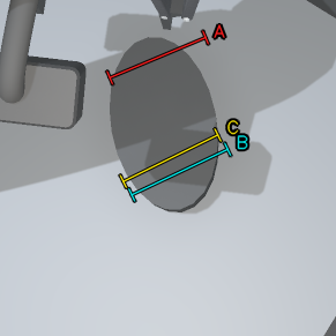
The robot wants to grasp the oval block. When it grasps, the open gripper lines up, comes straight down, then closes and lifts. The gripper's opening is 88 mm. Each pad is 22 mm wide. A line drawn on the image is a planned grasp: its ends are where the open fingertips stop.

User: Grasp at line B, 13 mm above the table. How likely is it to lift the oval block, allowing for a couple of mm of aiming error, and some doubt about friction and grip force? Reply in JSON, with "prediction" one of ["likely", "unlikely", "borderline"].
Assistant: {"prediction": "likely"}
